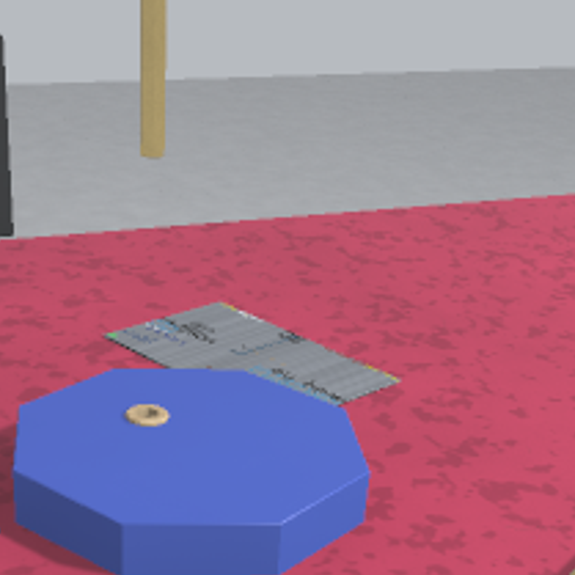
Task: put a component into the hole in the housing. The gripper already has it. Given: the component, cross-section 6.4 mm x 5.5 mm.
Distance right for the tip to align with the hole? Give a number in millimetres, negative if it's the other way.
-0.5
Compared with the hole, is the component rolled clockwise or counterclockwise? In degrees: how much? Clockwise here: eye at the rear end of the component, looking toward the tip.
Unclear from this view: somewhere between 1° clockwise and 47° counterclockwise. A closer look or another angle would help.
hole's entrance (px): [147, 412]
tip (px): [152, 155]
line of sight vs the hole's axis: 65°
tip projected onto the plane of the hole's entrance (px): [149, 413]
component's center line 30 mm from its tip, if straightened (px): [153, 16]
